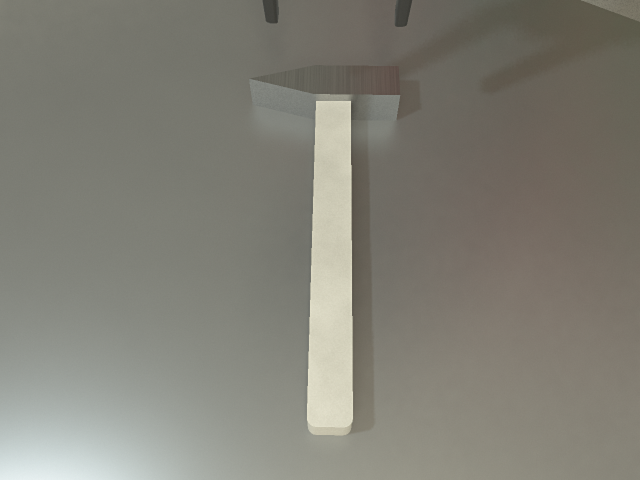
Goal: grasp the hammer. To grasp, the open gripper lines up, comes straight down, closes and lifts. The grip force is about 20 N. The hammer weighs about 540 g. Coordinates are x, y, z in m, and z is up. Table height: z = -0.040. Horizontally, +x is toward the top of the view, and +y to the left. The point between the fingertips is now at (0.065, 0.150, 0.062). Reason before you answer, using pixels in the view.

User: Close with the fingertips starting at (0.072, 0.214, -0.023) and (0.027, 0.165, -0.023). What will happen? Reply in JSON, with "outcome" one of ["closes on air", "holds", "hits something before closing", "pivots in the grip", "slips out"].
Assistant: Open fingertips: (242, 107) and (311, 160)
Their height above the table: 0.017 m
Way in: a finger hits the hammer at (314, 165).
Answer: {"outcome": "hits something before closing"}
